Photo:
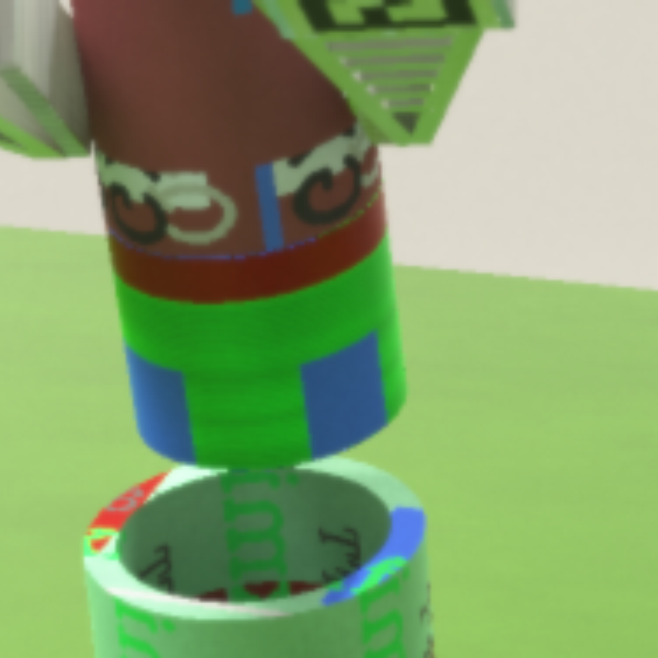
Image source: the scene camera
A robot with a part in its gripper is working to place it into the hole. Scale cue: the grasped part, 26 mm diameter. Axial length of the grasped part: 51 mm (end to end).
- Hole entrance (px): (253, 533)
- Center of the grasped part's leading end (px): (271, 407)
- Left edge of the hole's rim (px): (115, 547)
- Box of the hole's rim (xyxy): [115, 467, 391, 602]
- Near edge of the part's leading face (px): (278, 471)
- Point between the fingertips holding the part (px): (232, 96)
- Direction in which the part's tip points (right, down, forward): [0.20, 0.83, 0.52]
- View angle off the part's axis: 62.4 degrees
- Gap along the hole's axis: 12 mm
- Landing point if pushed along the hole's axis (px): (281, 520)
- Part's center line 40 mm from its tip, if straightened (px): (236, 18)

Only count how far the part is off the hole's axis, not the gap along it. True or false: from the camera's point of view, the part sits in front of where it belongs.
False

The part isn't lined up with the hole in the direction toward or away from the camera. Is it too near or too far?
Too far

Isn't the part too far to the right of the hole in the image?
Yes

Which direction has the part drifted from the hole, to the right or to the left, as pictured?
It has drifted to the right.
